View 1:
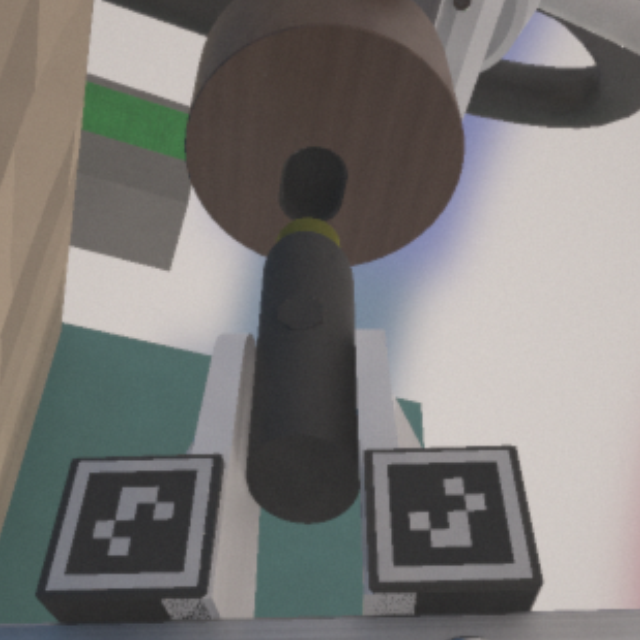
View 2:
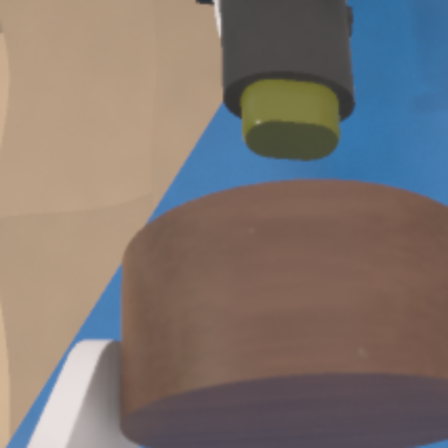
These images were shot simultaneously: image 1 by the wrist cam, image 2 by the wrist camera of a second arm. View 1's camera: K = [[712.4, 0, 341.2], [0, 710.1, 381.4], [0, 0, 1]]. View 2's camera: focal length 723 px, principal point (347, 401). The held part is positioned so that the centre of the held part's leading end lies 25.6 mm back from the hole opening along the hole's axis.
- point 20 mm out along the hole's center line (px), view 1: (312, 253)
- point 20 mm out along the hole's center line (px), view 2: (265, 168)
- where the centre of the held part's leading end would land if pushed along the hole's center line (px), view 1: (309, 167)
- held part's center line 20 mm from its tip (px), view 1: (307, 339)
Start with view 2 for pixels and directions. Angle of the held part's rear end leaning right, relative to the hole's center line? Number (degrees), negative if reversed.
0
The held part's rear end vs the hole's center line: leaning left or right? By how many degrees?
0°
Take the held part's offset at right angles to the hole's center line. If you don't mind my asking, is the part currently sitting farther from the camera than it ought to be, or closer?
farther
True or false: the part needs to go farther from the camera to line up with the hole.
False
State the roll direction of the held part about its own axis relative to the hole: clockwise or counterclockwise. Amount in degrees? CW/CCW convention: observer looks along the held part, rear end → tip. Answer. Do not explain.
counterclockwise, 12°
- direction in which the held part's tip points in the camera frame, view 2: [0.07, 0.96, -0.27]
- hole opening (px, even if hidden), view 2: (270, 281)
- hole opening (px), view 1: (312, 187)
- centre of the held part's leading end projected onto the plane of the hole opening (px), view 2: (300, 282)
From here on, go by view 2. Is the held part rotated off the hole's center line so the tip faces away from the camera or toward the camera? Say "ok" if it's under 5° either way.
ok
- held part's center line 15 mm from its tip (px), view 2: (288, 66)
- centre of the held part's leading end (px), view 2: (292, 141)
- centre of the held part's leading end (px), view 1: (309, 254)
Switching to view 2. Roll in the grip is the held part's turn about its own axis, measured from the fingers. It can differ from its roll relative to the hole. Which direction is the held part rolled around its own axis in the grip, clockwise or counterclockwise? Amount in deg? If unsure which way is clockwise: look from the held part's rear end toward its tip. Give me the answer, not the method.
0°
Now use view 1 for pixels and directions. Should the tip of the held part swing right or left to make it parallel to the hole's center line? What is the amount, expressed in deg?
left, 1°
